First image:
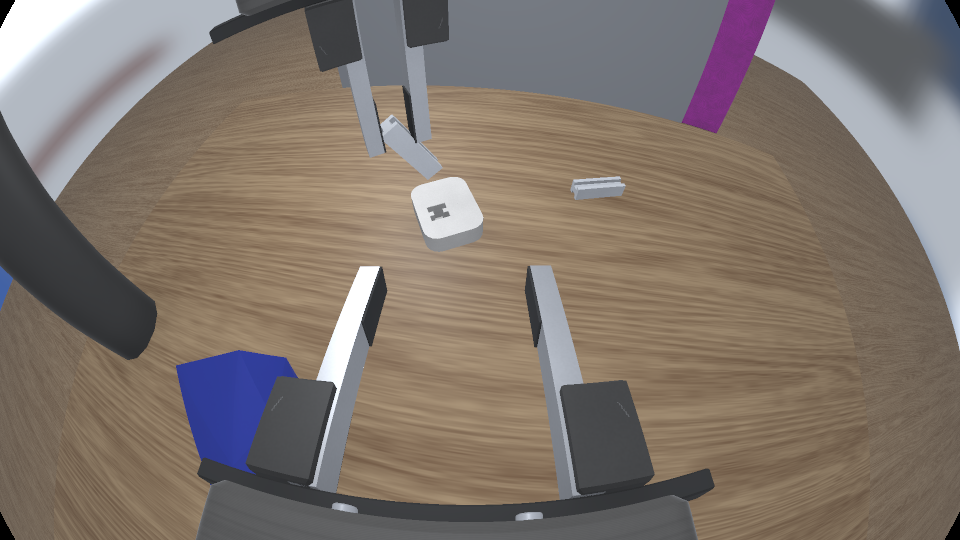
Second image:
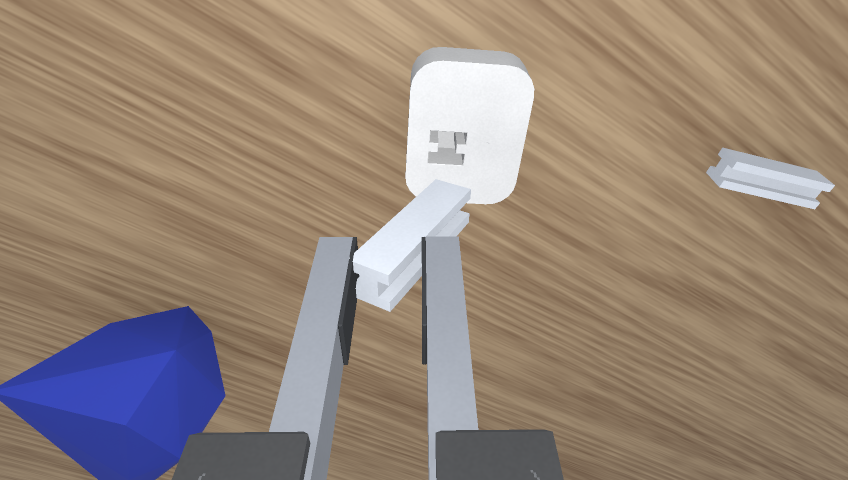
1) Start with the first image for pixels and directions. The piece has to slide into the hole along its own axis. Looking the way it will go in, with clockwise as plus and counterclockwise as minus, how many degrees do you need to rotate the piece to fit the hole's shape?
+4°
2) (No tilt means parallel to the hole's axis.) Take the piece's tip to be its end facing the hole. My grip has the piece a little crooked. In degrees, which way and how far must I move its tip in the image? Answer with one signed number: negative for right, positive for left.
29°
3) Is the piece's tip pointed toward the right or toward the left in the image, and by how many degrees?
Toward the right, 29°
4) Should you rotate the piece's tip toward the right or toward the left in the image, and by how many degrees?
Toward the left, 29°
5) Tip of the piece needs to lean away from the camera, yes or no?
No
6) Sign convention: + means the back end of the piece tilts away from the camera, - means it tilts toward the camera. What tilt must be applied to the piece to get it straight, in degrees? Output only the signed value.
+8
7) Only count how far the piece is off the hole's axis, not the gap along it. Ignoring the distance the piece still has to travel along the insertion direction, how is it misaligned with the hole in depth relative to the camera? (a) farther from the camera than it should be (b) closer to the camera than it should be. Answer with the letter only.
a
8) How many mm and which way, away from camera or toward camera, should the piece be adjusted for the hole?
1.8 mm toward the camera.
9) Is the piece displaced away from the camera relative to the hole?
Yes
